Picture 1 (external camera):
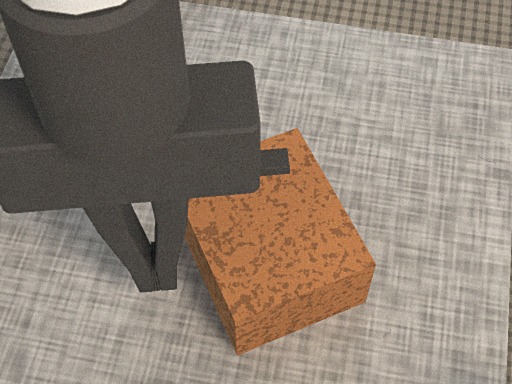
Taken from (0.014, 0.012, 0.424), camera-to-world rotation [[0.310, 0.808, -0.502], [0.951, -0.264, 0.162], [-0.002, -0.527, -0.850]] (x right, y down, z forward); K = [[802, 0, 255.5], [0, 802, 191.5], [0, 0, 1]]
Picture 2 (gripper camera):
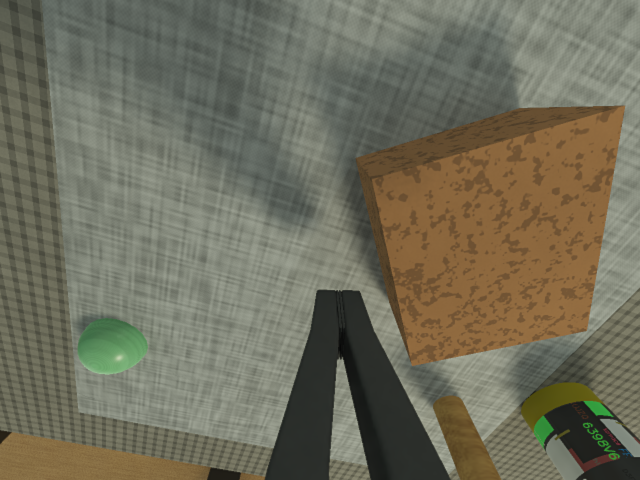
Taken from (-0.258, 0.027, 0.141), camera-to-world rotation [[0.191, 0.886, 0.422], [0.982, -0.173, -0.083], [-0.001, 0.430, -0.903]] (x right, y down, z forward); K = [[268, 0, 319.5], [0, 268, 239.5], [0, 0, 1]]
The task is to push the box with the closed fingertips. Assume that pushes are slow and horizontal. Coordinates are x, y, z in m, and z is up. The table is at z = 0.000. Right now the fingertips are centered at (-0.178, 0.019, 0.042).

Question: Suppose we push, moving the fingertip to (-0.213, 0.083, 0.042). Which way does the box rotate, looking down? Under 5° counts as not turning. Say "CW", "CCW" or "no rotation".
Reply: CW
